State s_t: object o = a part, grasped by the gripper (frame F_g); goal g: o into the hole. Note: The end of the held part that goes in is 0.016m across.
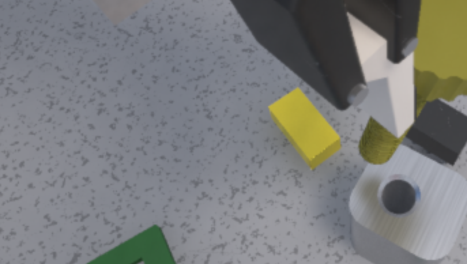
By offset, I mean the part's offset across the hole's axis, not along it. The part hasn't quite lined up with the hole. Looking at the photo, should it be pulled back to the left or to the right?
It should be pulled back to the right.
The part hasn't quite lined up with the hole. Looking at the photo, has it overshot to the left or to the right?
It has overshot to the left.
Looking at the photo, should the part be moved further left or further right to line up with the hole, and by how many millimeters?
Further right, 14 mm
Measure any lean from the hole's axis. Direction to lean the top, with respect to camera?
Toward the camera.
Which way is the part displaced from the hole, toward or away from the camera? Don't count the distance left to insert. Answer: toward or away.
away
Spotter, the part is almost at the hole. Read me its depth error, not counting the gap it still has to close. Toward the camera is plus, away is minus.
-10 mm
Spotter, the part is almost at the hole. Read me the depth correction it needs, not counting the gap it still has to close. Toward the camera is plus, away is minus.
+10 mm
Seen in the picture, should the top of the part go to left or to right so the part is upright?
left
